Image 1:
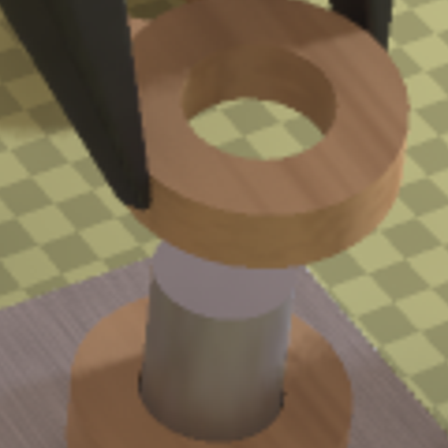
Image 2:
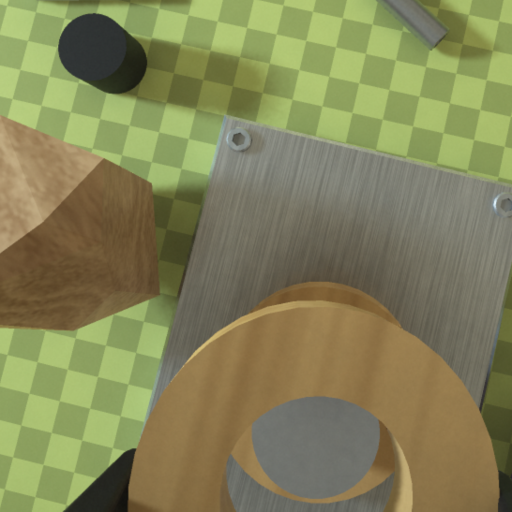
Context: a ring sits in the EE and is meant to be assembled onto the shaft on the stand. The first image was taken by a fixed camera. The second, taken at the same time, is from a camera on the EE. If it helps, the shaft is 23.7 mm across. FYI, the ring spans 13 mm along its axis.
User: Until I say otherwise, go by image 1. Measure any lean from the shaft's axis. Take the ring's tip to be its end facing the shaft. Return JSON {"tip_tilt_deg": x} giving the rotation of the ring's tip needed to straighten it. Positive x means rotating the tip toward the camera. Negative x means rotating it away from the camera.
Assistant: {"tip_tilt_deg": 6}
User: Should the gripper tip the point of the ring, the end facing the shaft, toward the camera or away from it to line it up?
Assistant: Toward the camera
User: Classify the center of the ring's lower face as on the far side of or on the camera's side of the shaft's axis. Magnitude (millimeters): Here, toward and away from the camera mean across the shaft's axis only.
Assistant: 2 mm to the camera's side
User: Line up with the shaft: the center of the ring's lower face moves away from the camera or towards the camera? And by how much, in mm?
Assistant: 2 mm away
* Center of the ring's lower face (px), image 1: (253, 156)
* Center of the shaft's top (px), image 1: (224, 268)
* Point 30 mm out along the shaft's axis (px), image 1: (239, 131)
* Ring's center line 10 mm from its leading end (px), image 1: (257, 113)
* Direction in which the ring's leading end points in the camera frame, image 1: [0.01, 0.76, 0.65]
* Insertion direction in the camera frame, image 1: [-0.02, 0.82, 0.57]
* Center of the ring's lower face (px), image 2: (311, 466)
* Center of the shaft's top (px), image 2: (315, 432)
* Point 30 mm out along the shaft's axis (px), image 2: (310, 499)
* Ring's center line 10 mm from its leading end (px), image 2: (315, 489)
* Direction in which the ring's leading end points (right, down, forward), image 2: [-0.07, 0.15, 0.99]
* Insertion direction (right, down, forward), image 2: [0.03, 0.09, 1.00]
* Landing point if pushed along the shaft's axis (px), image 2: (315, 412)
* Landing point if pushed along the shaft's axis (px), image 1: (239, 280)
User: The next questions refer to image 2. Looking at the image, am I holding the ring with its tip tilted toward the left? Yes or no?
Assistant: Yes
